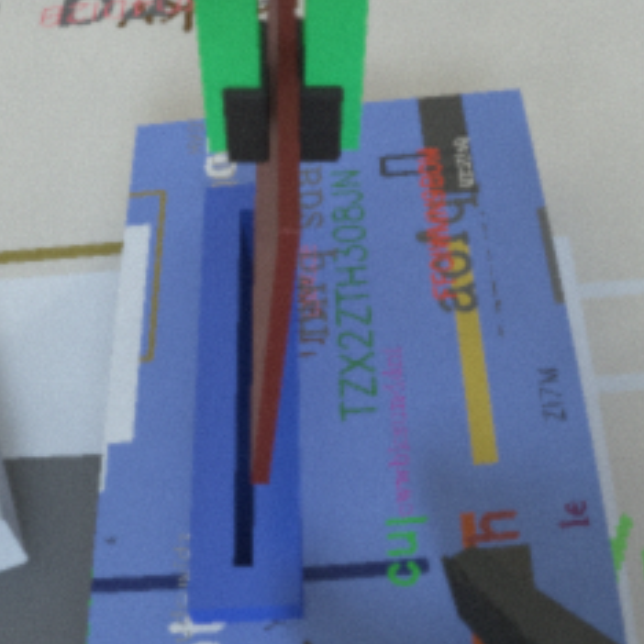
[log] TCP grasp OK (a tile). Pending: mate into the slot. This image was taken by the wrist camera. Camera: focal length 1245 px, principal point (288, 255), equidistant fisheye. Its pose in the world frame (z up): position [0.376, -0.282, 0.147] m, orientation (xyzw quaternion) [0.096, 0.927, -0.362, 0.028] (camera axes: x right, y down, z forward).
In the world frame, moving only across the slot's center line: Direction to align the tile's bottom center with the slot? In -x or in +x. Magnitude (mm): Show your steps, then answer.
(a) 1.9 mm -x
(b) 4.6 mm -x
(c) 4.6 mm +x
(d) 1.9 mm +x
Move right ≈ -4.9 mm, along [-1.00, -0.04, 0.00]
Move away from the camera ≈ -7.0 mm, along [0.04, -1.00, 0.00]
x: -4.9 × -1.0 + -7.0 × 0.04 = 4.6 mm
Final answer: c
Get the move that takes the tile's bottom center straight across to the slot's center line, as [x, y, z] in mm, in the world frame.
[4.6, 7.2, 0.0]
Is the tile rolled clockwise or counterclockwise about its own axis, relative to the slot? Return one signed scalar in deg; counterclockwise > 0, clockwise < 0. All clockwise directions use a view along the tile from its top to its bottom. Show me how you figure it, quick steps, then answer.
Across its bottom, its midline runs from (253, 295) to (269, 296)
Matched to the slot, that would run from (253, 295) to (269, 296)
So it's rolled about 0°
Final answer: 0
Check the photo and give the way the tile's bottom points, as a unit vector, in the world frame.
[0.20, -0.01, -0.98]
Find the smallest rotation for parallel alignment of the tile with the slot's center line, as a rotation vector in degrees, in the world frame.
[1, 12, 0]
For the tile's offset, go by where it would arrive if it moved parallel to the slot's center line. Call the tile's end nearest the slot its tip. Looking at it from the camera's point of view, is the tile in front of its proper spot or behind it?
behind
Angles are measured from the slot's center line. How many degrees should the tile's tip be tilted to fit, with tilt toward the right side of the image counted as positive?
12°
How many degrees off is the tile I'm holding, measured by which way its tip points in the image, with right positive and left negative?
-12°
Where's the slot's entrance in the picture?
(245, 368)
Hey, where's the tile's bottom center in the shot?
(261, 296)
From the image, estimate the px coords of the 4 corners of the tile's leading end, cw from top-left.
(255, 148), (269, 149), (268, 481), (251, 481)
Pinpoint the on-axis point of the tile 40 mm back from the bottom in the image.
(281, 92)
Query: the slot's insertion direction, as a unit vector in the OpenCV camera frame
[0.12, 0.67, 0.74]
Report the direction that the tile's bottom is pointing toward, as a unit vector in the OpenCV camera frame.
[-0.08, 0.68, 0.73]
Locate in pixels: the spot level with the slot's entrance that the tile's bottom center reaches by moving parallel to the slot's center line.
(268, 327)
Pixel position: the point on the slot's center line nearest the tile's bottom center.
(238, 338)
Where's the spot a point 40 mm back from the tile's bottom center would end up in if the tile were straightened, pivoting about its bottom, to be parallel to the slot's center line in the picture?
(218, 97)
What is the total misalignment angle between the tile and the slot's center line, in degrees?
12°
